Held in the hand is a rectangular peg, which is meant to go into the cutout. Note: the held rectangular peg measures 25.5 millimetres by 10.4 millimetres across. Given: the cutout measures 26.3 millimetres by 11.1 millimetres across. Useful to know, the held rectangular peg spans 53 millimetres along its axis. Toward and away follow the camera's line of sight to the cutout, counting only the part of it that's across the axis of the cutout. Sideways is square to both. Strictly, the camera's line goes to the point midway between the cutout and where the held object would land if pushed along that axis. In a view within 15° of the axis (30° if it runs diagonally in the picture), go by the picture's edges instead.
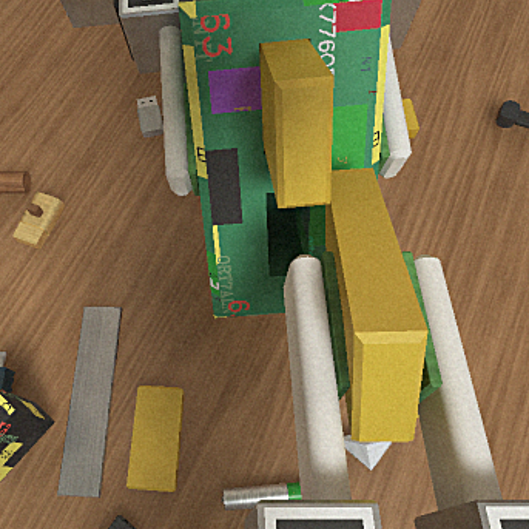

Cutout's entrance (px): [288, 235]
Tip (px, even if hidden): [347, 215]
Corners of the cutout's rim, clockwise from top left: [265, 193], [309, 189], [309, 273], [269, 277]
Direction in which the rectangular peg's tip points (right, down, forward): [0.09, -0.56, 0.82]
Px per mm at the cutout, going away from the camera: 3.2
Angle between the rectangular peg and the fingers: 24°
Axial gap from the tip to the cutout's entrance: 10 mm
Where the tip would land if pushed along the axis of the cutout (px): [338, 195]
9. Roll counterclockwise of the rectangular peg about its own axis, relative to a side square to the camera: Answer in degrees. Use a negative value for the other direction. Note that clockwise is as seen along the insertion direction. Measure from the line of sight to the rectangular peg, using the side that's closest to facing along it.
-11
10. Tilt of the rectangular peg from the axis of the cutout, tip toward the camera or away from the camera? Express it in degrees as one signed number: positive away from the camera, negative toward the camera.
0
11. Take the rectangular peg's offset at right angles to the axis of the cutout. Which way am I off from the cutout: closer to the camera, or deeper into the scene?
Closer to the camera.
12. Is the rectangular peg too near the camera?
Yes
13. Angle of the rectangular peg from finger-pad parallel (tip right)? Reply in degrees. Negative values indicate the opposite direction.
6
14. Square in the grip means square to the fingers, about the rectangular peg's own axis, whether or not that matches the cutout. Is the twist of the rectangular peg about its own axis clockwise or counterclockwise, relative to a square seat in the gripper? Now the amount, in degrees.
8° counterclockwise
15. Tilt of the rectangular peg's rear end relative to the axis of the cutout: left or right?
Left
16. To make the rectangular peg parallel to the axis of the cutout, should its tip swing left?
Yes
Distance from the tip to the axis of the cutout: 17 mm
